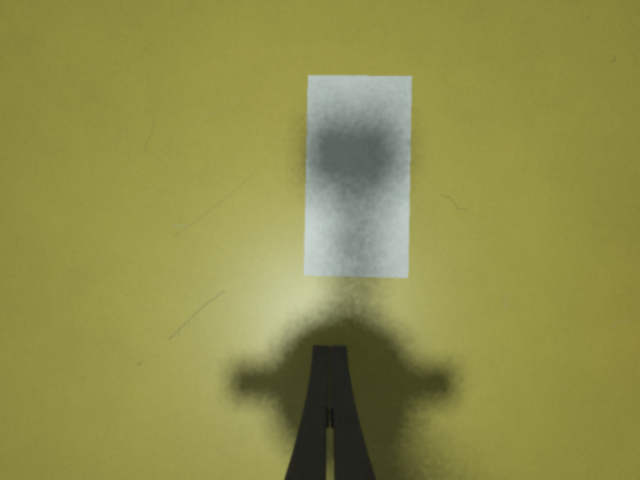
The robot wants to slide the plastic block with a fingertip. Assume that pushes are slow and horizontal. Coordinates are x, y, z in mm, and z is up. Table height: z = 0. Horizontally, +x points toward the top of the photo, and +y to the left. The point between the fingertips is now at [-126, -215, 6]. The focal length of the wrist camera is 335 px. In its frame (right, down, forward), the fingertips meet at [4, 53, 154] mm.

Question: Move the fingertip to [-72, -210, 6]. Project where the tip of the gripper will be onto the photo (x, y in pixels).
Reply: [320, 236]

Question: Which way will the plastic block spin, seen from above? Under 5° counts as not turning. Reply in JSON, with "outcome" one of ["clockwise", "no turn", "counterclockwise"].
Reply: {"outcome": "clockwise"}
